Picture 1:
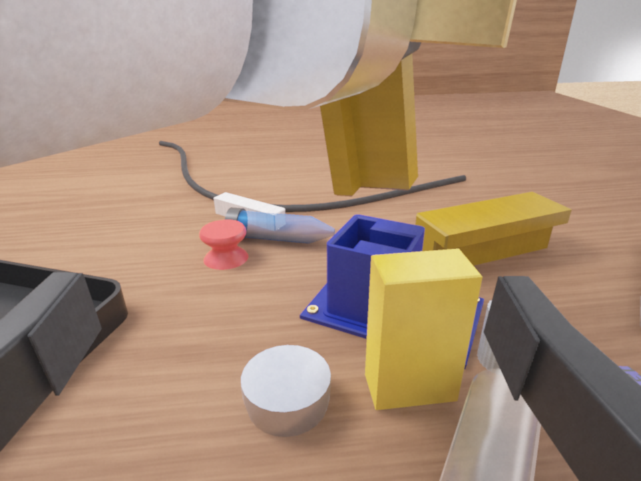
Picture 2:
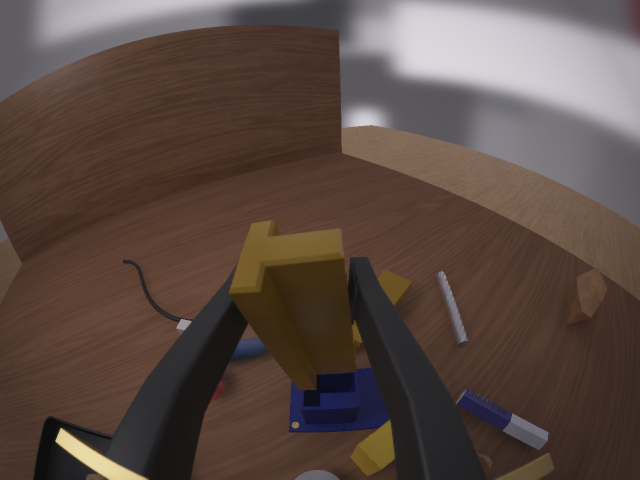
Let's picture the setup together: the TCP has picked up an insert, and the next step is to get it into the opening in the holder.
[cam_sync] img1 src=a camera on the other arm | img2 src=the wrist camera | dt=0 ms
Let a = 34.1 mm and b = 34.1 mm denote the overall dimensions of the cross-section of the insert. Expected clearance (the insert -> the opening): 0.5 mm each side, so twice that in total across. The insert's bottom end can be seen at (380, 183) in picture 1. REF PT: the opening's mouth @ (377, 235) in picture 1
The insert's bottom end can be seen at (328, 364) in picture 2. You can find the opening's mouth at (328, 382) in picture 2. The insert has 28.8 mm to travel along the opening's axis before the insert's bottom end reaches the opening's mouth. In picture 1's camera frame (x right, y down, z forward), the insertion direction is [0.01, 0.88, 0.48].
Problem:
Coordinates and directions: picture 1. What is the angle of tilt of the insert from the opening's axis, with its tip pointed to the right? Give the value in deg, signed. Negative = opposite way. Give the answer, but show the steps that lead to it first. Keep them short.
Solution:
Tip at (380, 183)
30 mm back along its center line: (374, 123)
If it were straight, that would be at (383, 121)
The difference has a component of 9.5 px to the left
At about 2.21 px/mm, that's 9.5 / 2.21 = 4.3 mm
Its top leans asin(4.3 / 30) = 8° that way, so its tip points to the right
Answer: +8

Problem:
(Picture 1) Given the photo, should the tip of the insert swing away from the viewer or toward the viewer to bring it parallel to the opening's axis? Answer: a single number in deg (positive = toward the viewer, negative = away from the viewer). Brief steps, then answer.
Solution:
If it were straight, the insert would be seen about 69° from end-on
It's seen about 66° from end-on
Its top leans 69 - 66 = 3° toward the viewer, so its tip points away from the viewer
Answer: +3

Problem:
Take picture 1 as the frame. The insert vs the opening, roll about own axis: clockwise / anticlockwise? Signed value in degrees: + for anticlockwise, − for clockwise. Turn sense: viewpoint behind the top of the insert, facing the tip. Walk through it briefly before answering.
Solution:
Across its tip, its midline runs from (350, 181) to (411, 185)
Matched to the opening, that would run from (350, 182) to (411, 184)
So it's rolled about 1° clockwise
Answer: -1
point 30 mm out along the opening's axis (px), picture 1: (380, 181)
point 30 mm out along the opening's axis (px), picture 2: (328, 363)
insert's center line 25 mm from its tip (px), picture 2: (322, 347)
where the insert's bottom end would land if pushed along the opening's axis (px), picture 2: (328, 382)
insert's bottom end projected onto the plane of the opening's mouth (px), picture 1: (377, 235)
